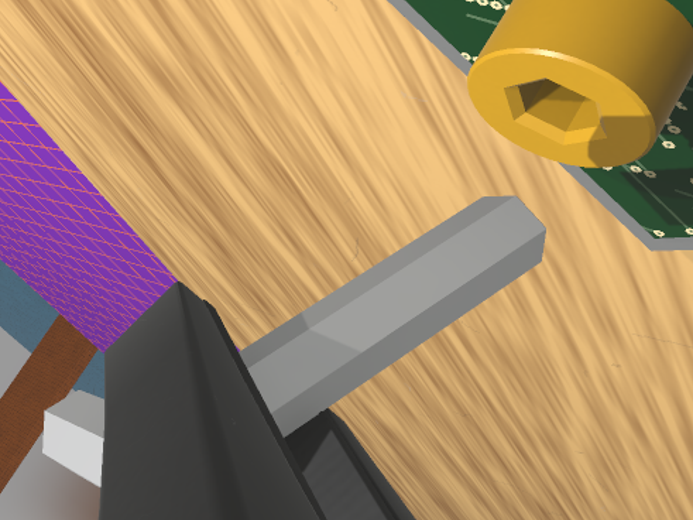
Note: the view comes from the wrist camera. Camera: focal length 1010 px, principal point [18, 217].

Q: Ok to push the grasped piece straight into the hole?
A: Not yet. Tilt the grasped piece's back end 20 degrees right and 16 degrees farther from the camera, pivoting on its tip. Roll it 4 degrees counterclockwise, as seen from its back end. Shift the grasped piece 0.0024 m left and 0.0033 m farther from the camera. Then guide it straight in.
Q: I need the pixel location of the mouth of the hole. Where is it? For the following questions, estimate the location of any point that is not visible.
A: [554, 112]
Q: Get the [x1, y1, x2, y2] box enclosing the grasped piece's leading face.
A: [487, 198, 544, 254]
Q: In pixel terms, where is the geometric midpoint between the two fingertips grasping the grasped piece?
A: [223, 381]
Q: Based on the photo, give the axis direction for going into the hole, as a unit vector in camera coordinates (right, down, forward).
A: [0.57, -0.79, 0.23]
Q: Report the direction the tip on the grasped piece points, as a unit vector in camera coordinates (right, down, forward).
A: [0.84, -0.45, 0.31]
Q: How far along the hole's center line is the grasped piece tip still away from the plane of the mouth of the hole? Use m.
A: 0.0167 m
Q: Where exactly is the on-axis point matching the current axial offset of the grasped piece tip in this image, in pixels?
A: [486, 228]
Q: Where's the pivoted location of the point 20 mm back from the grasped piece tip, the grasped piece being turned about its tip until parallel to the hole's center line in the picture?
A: [425, 381]
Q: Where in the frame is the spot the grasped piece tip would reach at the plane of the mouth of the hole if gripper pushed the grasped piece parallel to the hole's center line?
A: [584, 107]
